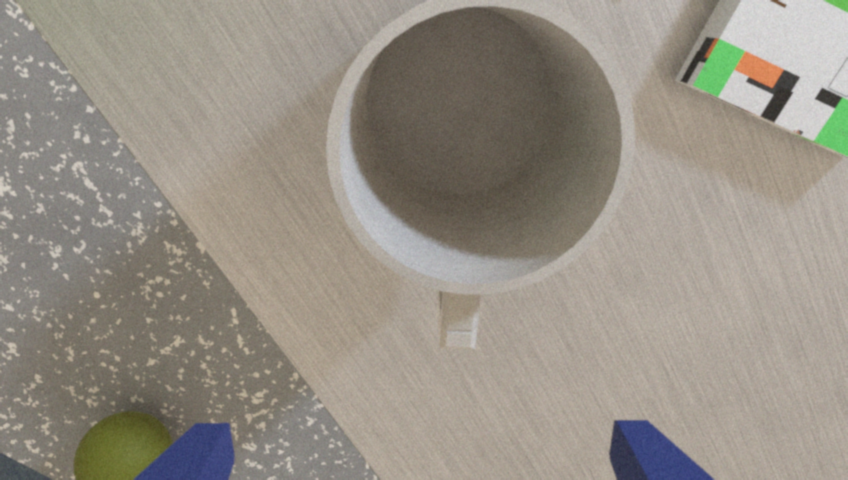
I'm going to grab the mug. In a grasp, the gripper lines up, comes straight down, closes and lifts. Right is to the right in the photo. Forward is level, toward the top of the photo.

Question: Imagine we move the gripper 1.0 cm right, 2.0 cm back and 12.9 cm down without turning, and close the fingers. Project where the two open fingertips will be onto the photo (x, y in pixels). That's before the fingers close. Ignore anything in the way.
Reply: (346, 275) and (540, 274)

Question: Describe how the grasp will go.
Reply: It's held firmly, and lifts cleanly.

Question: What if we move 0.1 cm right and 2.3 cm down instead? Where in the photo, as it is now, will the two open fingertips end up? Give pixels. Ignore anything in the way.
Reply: (264, 378) and (589, 376)

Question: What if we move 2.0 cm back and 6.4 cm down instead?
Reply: (295, 357) and (547, 355)

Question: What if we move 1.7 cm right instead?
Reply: (306, 439) and (684, 437)

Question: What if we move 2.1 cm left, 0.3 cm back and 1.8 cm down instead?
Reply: (171, 399) and (505, 397)

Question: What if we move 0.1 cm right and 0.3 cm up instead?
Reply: (234, 448) and (620, 445)
